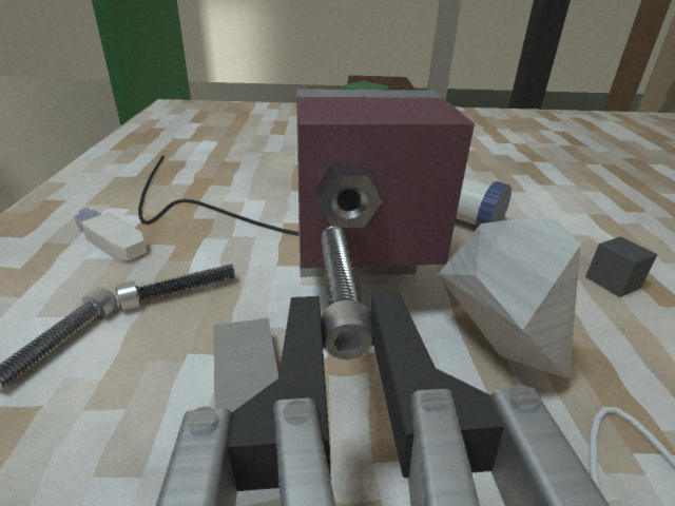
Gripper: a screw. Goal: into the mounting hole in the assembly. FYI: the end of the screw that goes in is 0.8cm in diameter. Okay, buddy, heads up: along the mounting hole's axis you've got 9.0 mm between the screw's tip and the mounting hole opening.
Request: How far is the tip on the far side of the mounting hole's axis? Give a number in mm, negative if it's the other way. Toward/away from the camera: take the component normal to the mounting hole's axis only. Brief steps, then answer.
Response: Tip at [333, 236], mounting hole at [349, 202]
Gap along the axis ≈ 9.0 mm
Pushed straight in, it lands at [331, 222]
Its miss has a component of 15.7 px to the far side
Scale that way ≈ 2.57 px/mm
Offset = 15.7 / 2.57 = 6.1 mm
Answer: 6.1
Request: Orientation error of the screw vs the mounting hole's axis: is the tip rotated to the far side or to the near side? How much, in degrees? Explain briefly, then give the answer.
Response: If it were straight, the screw would be seen about 31° from end-on
It's seen about 28° from end-on
Its rear end leans 31 - 28 = 3° to the near side, so its tip points to the far side
Answer: Far side, 3°
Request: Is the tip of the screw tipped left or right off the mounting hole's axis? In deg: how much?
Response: 0°
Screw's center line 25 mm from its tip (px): [339, 277]
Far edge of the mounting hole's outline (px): [351, 213]
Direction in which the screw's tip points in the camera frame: [-0.07, -0.50, 0.86]
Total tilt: 2°
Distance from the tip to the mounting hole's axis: 9.9 mm
